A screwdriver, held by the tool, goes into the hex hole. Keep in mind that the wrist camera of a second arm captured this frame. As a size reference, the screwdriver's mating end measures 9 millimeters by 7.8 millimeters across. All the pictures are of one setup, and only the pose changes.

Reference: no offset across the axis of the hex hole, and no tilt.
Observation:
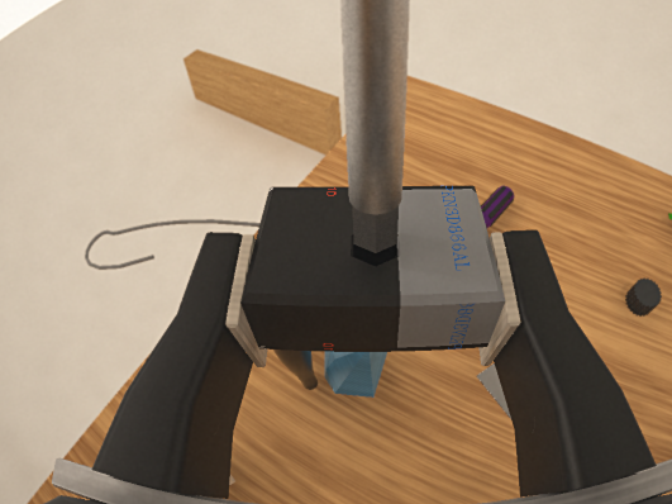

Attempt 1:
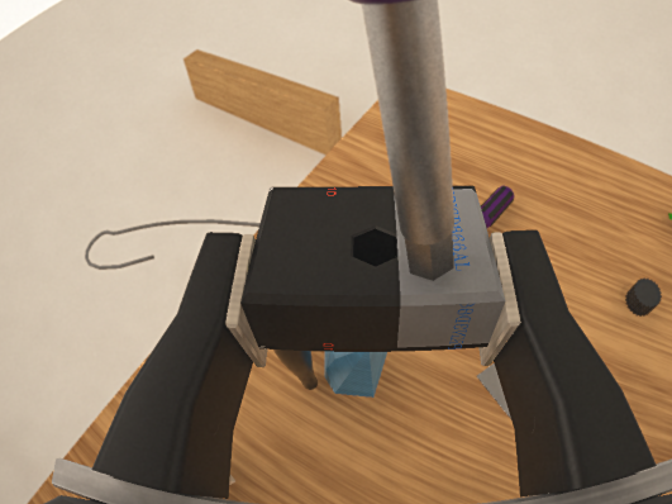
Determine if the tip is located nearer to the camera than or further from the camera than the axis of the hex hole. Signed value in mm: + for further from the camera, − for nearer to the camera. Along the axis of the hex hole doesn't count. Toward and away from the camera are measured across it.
-4
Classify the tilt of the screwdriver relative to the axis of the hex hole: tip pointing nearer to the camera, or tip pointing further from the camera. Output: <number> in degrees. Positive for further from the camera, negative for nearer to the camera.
+1
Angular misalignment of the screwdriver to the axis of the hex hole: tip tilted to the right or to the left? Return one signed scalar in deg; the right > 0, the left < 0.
+9
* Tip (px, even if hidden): (430, 263)
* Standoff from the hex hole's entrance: 1 mm

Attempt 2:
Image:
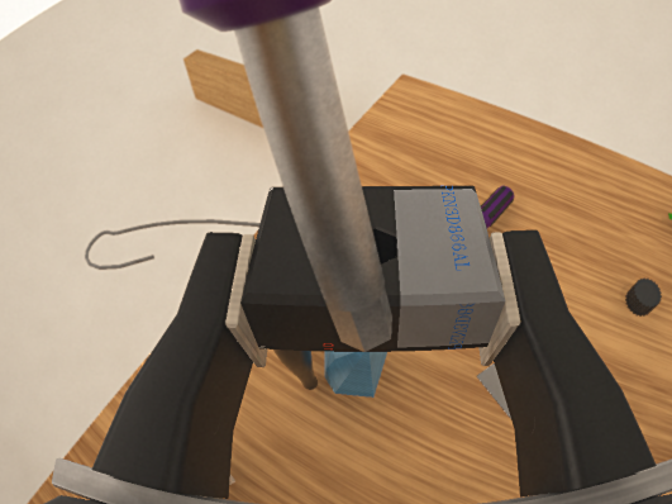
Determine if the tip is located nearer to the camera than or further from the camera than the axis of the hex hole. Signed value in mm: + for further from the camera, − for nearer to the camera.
-19
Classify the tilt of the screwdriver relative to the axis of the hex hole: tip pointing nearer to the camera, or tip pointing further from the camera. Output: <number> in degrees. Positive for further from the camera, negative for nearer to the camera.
-8
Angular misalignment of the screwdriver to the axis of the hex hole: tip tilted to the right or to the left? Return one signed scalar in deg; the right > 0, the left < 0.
+11
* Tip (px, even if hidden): (367, 331)
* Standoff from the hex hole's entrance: 1 mm

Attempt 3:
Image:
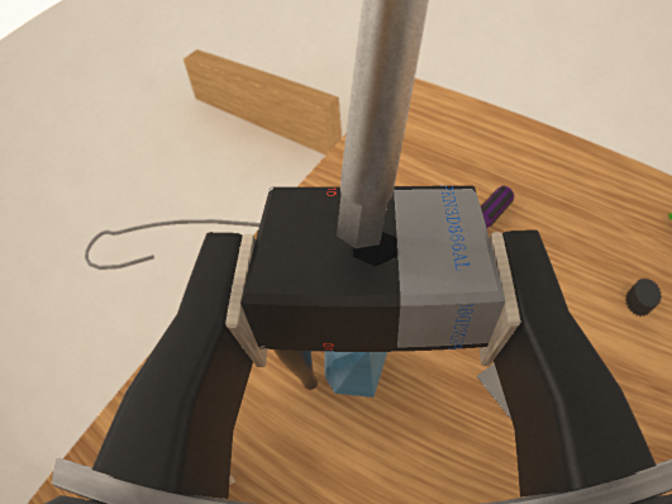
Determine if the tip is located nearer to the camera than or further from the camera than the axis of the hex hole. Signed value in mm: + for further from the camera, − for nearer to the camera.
-1
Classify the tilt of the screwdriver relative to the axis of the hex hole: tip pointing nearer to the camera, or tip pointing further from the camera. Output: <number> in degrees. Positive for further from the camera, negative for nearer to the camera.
-5
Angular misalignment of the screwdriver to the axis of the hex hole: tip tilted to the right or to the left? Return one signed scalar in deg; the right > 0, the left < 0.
-8
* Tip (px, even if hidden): (359, 234)
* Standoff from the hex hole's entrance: 4 mm

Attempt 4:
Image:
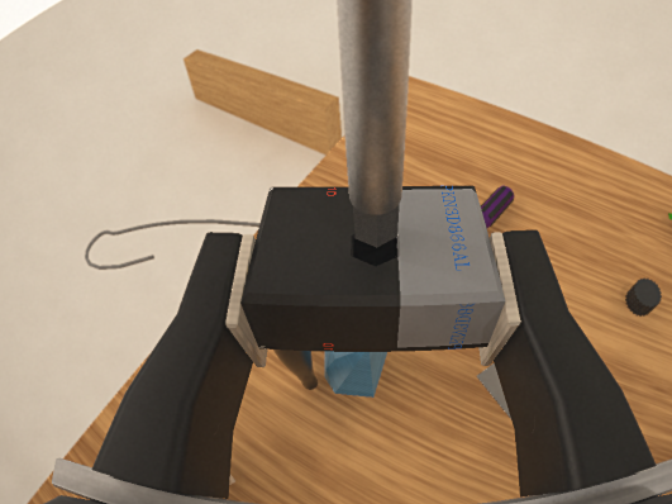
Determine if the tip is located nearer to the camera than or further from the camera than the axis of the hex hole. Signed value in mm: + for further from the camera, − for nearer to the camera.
+2
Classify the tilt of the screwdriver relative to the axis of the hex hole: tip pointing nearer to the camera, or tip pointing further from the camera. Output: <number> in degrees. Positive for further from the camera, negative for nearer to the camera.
+8
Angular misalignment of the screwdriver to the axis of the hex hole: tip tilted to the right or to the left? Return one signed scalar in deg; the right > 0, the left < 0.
0
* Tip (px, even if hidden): (375, 229)
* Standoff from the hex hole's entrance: 2 mm

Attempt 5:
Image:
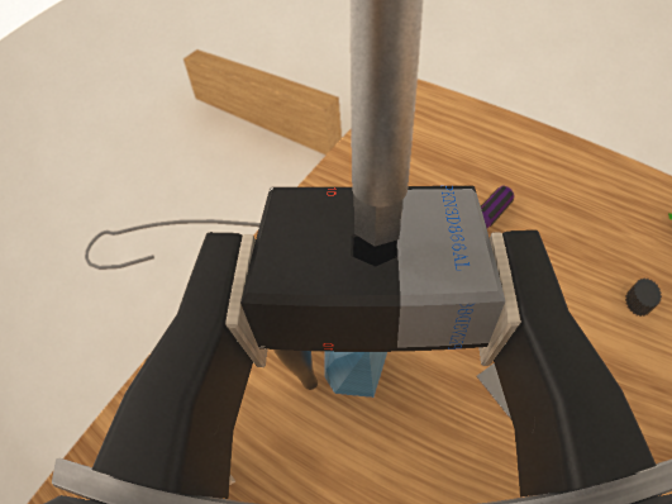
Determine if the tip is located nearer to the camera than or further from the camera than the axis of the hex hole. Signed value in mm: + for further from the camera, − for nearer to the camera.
-1
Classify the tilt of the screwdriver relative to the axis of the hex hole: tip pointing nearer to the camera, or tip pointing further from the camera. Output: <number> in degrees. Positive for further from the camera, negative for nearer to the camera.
+2
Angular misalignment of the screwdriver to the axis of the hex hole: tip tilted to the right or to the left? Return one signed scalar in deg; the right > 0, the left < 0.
-1
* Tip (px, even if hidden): (378, 229)
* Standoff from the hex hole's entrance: 6 mm

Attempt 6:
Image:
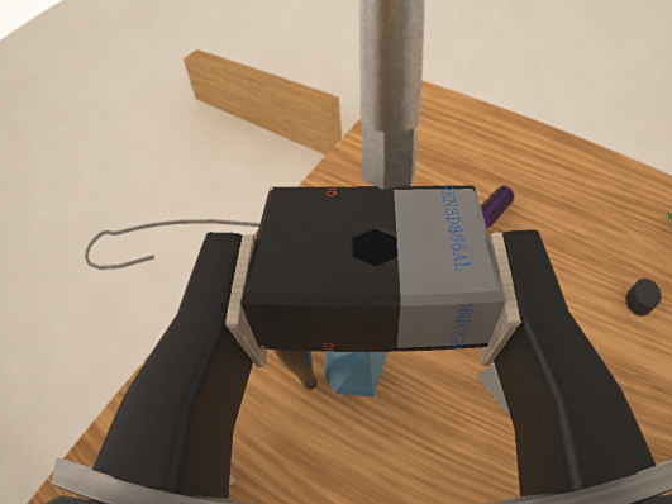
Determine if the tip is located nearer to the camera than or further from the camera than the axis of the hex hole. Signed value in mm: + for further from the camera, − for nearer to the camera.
-1
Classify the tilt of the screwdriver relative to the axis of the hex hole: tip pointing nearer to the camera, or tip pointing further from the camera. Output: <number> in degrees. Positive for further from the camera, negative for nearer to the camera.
-8
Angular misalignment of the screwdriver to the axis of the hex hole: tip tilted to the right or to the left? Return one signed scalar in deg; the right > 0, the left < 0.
0
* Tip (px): (389, 177)
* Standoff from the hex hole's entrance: 17 mm
